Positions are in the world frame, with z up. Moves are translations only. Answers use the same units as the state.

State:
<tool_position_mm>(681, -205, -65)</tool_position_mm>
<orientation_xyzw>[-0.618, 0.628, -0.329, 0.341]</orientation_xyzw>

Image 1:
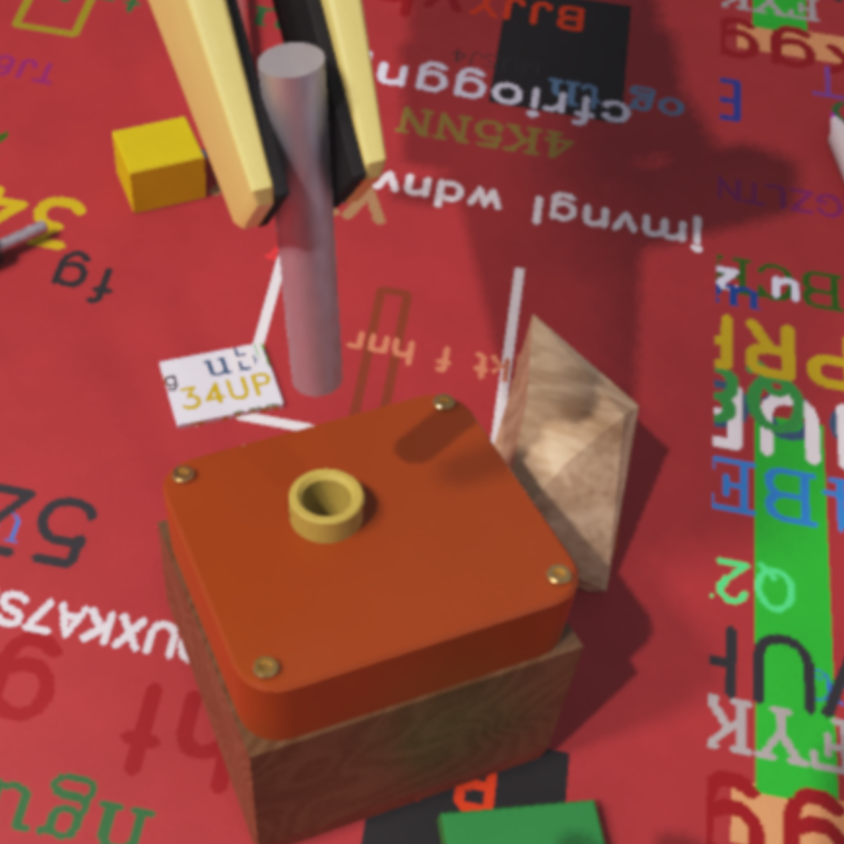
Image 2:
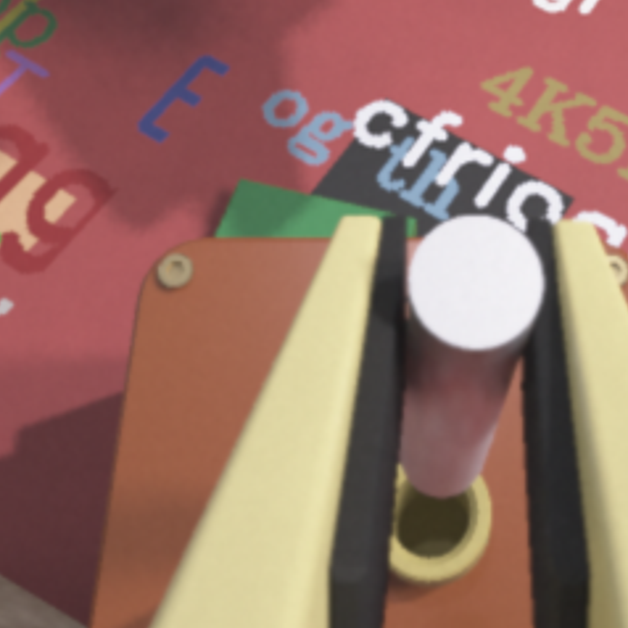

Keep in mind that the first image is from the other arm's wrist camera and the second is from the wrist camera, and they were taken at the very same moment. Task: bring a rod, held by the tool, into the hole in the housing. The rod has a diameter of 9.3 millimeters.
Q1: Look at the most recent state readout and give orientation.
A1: [-0.618, 0.628, -0.329, 0.341]
